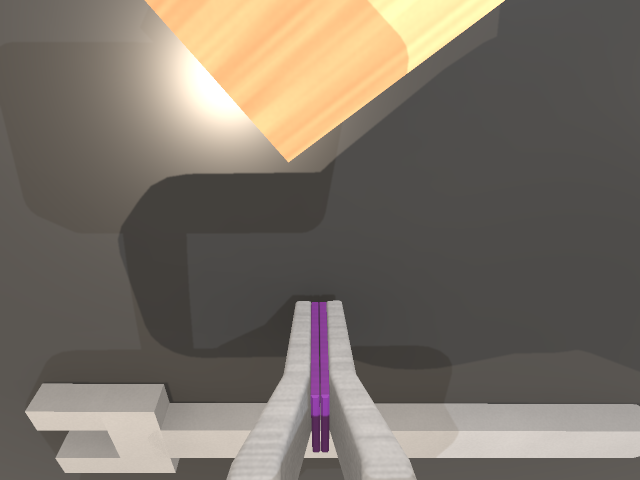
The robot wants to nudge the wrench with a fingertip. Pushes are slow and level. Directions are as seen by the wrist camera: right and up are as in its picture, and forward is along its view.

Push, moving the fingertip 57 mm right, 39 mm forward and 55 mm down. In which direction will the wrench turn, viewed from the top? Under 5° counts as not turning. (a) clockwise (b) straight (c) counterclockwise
a

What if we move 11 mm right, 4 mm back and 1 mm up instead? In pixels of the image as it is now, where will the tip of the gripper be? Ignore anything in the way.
(358, 330)
